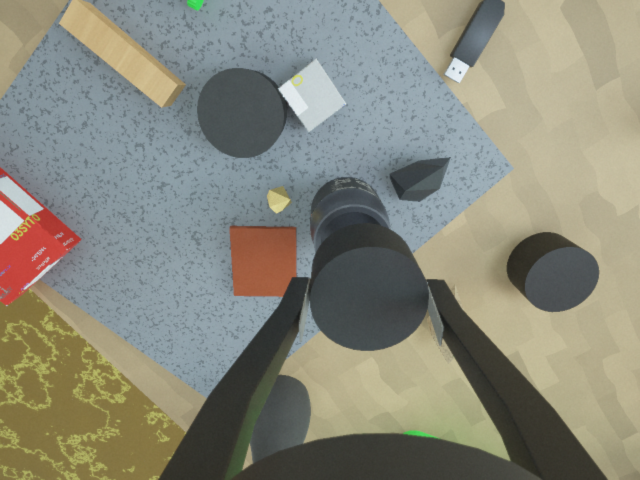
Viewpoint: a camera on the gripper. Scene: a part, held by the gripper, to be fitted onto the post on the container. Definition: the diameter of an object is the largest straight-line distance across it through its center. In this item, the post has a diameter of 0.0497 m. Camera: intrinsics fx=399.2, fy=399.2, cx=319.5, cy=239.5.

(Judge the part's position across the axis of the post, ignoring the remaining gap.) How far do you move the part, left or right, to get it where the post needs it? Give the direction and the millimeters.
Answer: 1.4 mm left

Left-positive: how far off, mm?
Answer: -1.4 mm

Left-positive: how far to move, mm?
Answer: 1.4 mm
